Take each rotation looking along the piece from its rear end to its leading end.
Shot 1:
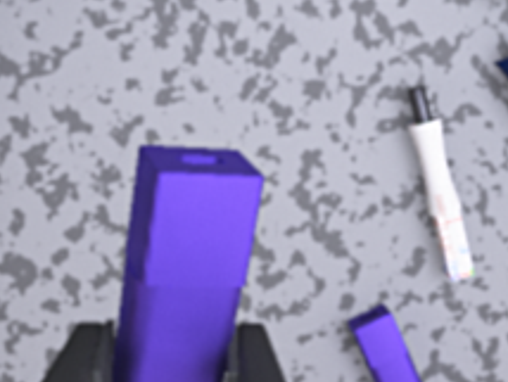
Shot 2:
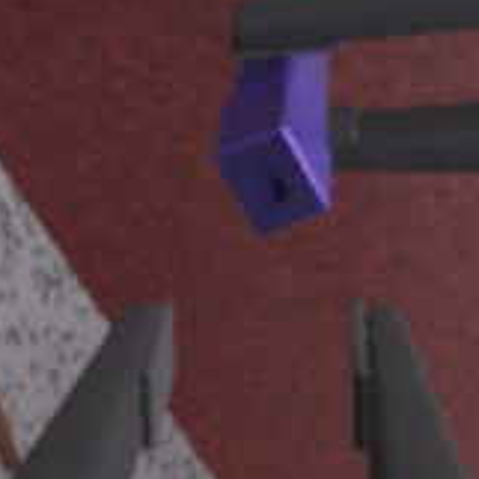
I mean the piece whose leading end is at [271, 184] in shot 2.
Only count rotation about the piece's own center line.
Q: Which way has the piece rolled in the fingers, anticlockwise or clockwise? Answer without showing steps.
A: Clockwise

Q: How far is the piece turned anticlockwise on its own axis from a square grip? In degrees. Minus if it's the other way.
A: -18

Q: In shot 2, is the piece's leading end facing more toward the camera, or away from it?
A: Toward
